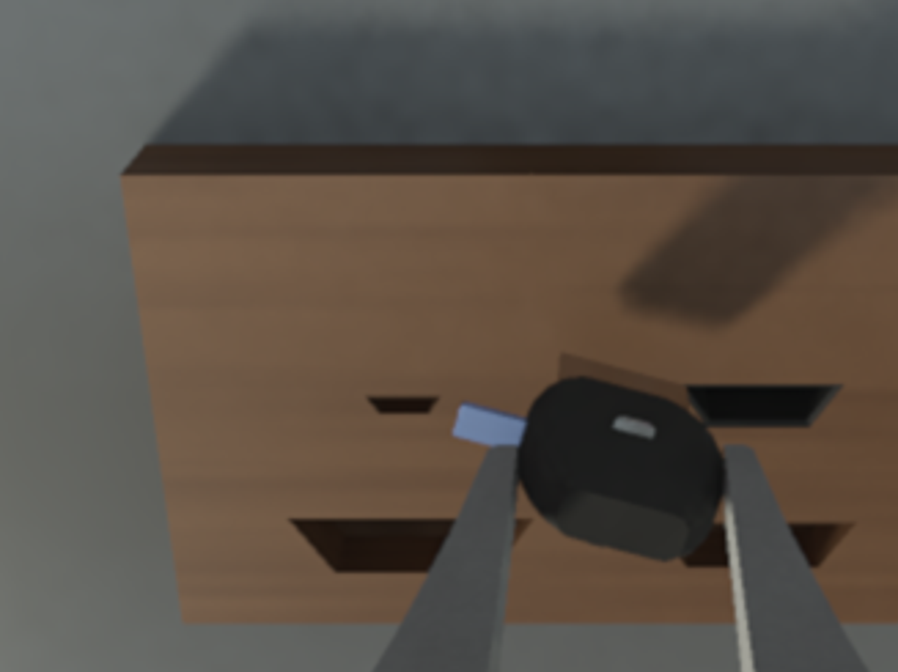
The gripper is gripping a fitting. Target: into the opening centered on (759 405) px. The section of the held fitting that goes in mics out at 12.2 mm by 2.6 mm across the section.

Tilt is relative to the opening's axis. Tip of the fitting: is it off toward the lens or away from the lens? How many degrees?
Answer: Away from the lens, 8°
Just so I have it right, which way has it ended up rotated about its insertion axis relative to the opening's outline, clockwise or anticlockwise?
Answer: Clockwise
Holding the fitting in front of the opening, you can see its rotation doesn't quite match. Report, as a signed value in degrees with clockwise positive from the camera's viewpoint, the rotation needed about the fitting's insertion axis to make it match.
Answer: -16 degrees
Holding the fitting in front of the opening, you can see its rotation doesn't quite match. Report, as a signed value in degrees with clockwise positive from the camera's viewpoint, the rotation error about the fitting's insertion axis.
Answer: +16 degrees
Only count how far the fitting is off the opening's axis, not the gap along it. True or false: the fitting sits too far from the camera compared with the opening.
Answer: False
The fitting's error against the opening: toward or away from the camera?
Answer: Toward
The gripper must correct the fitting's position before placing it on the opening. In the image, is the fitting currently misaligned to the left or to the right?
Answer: To the left
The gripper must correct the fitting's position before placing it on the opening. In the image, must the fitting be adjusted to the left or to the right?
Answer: To the right
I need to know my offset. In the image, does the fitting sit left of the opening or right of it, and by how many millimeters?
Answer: Left of it, 13.0 mm
